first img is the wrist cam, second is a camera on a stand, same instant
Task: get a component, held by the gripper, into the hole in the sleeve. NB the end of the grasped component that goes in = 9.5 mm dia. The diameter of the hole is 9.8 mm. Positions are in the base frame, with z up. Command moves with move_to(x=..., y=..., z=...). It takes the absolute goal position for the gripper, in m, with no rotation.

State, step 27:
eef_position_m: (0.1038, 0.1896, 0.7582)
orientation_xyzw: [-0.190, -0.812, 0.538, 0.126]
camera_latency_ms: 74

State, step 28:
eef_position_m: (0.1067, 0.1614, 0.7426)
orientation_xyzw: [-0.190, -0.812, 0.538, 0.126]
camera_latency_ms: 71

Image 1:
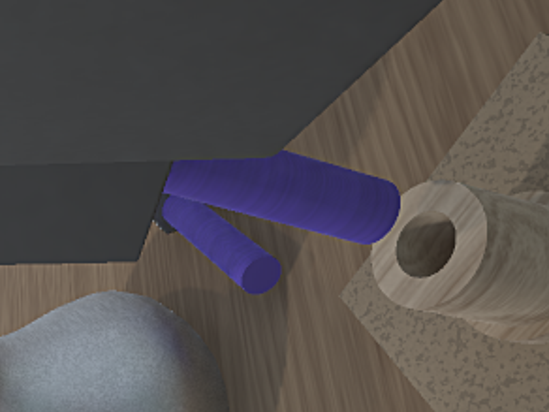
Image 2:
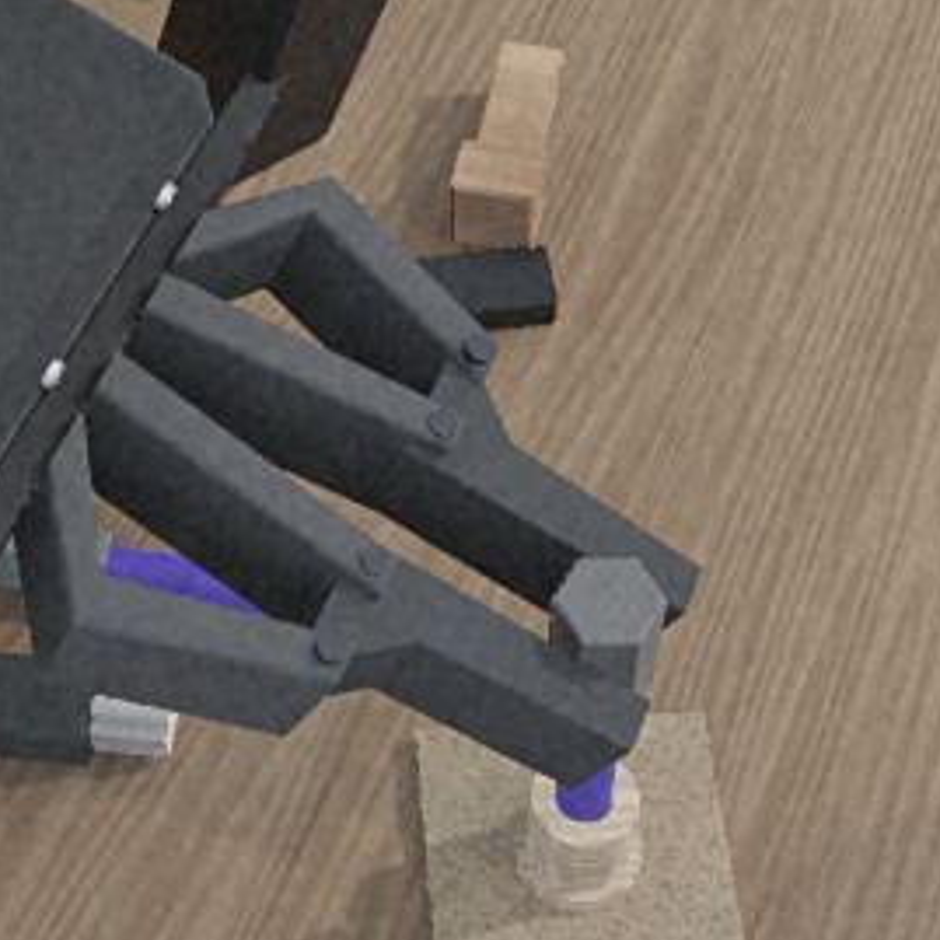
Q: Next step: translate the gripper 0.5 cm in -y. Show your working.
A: Now at (0.1067, 0.1614, 0.7426)
Move by (0.0000, -0.0050, 0.0000)
x: 0.1067 + 0.0000 = 0.1067
y: 0.1614 - 0.0050 = 0.1564
z: 0.7426 + 0.0000 = 0.7426
Answer: move_to(x=0.1067, y=0.1564, z=0.7426)
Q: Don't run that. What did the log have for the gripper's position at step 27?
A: (0.1038, 0.1896, 0.7582)
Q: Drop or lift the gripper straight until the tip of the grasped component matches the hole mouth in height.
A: move_to(x=0.1067, y=0.1614, z=0.7346)
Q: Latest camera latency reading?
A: 71 ms
